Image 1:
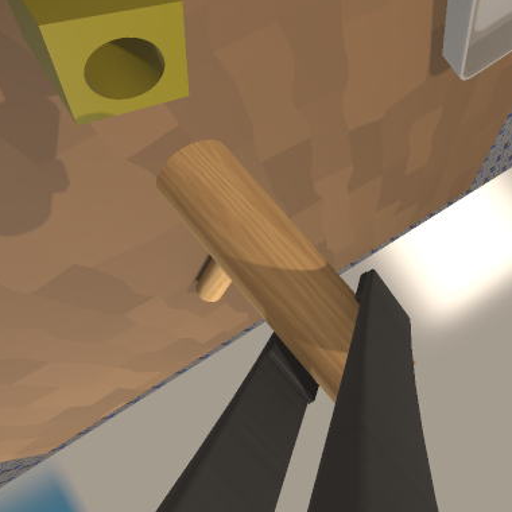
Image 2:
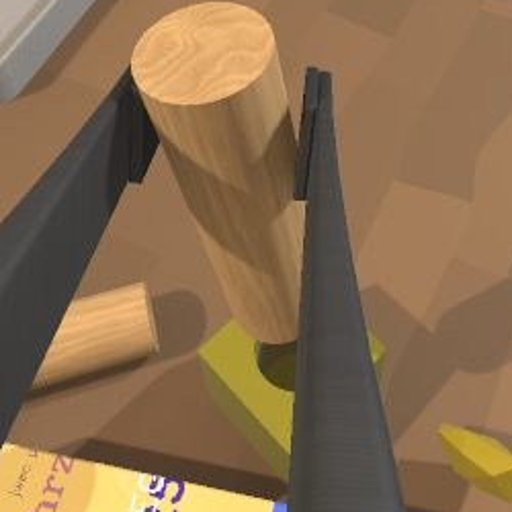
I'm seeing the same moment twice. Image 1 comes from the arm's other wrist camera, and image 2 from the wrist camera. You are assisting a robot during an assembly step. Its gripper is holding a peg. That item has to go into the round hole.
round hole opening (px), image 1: (126, 70)
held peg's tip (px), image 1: (193, 171)
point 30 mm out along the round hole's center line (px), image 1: (175, 147)
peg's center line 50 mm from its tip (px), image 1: (308, 304)
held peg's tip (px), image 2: (279, 295)
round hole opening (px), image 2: (296, 347)
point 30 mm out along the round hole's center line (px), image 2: (295, 300)
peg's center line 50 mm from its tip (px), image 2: (239, 166)
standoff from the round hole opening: 42.5 mm
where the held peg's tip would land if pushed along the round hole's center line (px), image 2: (283, 364)
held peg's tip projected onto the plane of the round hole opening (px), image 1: (120, 56)
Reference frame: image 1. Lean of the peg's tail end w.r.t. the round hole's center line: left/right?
right
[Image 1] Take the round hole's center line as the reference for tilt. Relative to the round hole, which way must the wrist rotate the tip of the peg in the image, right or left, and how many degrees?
Right, 7 degrees
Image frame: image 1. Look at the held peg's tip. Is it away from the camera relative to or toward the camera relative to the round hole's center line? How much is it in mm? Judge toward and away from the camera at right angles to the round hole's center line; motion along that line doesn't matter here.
toward, 5.6 mm
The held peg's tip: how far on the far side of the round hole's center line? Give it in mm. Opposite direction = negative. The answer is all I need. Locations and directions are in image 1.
-5.6
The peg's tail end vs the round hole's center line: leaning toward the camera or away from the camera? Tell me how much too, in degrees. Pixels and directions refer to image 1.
toward, 1°
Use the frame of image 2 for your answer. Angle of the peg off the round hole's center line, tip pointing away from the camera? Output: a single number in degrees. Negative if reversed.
-3
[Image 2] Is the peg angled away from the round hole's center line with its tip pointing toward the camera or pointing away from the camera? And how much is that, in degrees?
toward, 3°
